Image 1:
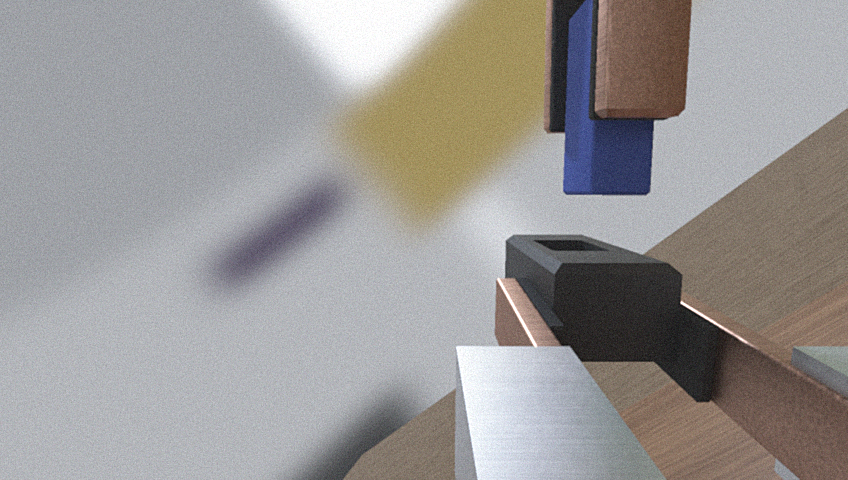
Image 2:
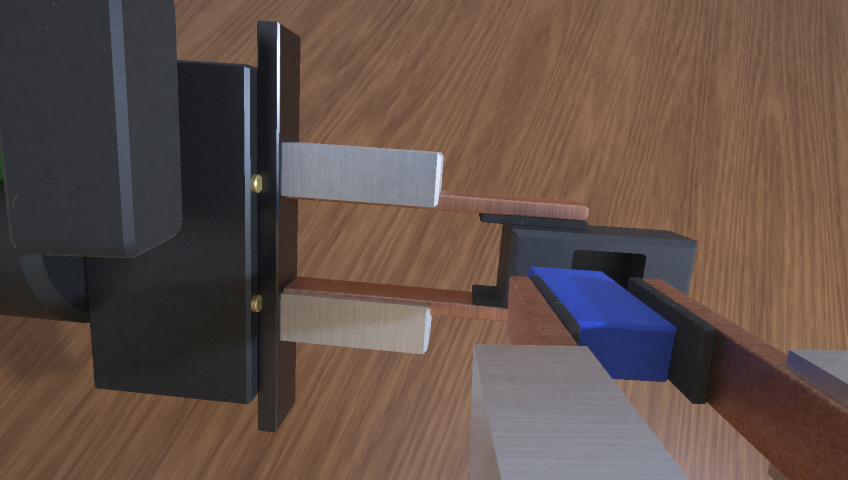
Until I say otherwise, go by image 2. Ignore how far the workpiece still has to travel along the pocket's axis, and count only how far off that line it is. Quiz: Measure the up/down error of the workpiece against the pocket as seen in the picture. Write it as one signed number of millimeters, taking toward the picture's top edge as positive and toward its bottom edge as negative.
-1 mm
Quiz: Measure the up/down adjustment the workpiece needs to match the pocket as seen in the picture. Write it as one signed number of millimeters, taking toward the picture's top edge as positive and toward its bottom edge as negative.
+1 mm
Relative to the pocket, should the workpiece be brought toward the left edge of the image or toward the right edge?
It should be brought toward the right edge.
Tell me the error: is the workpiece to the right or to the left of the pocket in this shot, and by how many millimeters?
To the left, 15 millimeters
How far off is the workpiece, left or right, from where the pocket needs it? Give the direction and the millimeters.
15 mm left
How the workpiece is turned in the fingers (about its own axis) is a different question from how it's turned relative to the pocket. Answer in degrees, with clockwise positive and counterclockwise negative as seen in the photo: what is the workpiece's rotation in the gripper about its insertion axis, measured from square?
+3.8°
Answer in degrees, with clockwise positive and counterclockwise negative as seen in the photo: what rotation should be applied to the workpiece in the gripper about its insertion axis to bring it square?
-3.8°
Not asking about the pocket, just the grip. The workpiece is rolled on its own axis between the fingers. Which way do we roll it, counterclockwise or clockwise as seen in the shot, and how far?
Counterclockwise, 3.8°
